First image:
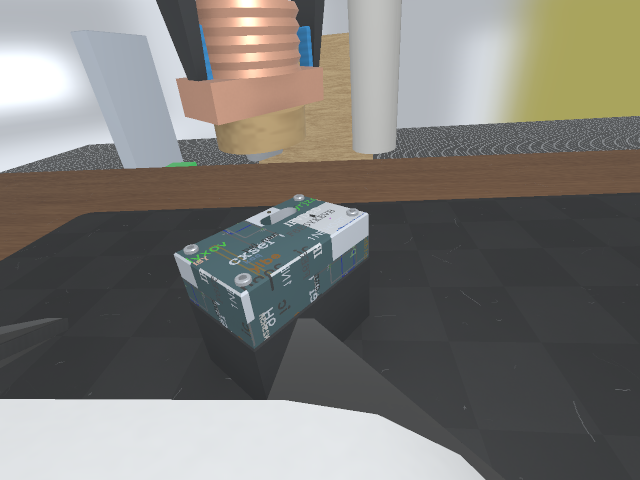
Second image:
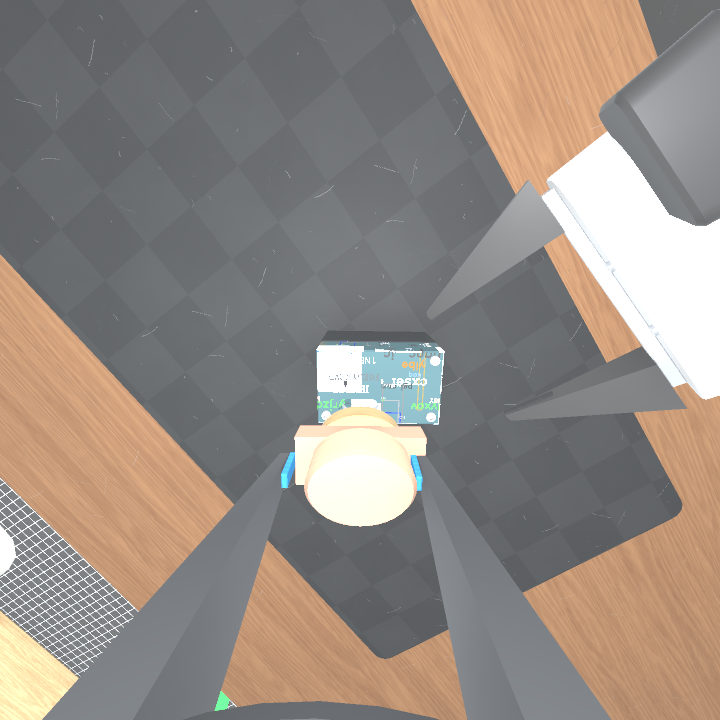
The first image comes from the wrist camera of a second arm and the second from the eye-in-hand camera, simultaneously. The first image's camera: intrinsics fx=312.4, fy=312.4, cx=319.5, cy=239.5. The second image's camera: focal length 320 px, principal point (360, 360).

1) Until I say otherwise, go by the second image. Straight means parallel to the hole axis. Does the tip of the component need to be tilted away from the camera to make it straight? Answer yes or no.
no
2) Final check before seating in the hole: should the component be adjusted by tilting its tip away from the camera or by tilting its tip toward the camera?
It should be adjusted by tilting its tip 5° toward the camera.
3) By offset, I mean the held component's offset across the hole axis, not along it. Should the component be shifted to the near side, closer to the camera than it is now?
Yes
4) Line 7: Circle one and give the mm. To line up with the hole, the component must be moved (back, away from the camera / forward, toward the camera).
Forward, toward the camera, 2.1 mm
